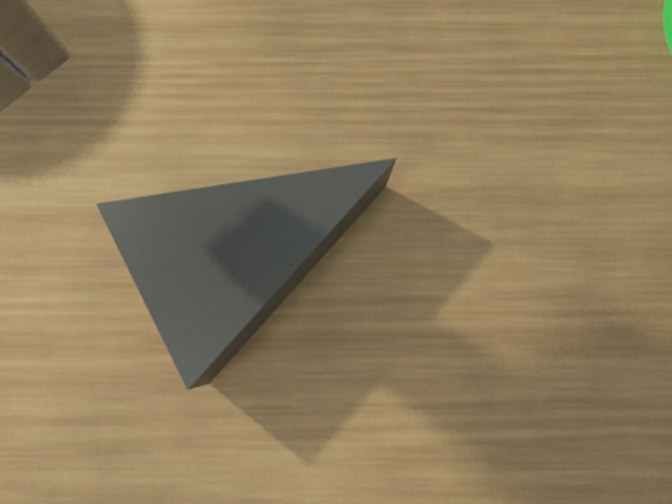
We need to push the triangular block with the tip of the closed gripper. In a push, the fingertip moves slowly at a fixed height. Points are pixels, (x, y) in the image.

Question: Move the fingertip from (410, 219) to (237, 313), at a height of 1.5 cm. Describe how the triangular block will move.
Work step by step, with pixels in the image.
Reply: In the image, it goes mostly left.
The center of mass is at (236, 255).
The push's line passes below the center of mass.
Pushing left, below the center of mass, turns it clockwise.
Answer: It slides, and turns clockwise by about 5° (seen from above).
